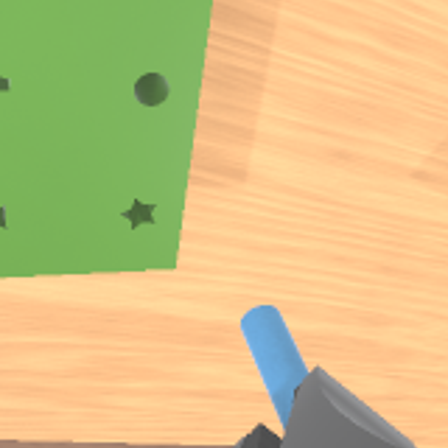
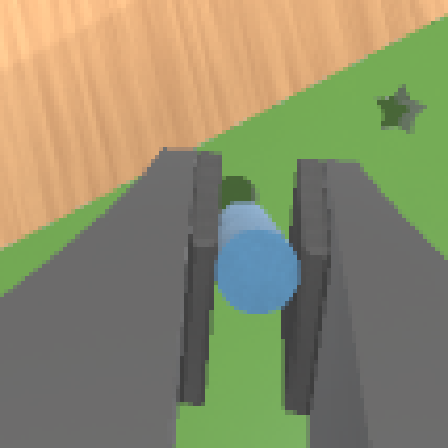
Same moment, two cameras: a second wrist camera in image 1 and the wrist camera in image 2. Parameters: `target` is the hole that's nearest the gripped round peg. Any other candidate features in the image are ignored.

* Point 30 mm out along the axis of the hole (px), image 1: [184, 162]
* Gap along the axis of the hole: 7.7 cm
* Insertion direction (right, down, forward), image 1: [-0.32, -0.68, 0.66]
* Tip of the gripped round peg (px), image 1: [260, 321]
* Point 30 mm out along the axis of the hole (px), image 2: [239, 207]
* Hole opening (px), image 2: [235, 197]
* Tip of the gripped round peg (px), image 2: [243, 232]

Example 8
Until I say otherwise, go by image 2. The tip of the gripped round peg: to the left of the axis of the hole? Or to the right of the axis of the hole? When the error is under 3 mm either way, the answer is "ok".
ok
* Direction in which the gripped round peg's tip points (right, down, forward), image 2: [0.02, 0.05, 1.00]
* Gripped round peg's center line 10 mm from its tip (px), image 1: [281, 366]
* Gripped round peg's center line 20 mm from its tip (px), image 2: [249, 249]
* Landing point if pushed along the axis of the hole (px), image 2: [231, 196]

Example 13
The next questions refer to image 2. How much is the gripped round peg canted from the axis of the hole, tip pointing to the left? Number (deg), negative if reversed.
0
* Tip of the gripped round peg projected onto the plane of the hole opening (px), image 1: [153, 87]
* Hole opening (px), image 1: [151, 89]
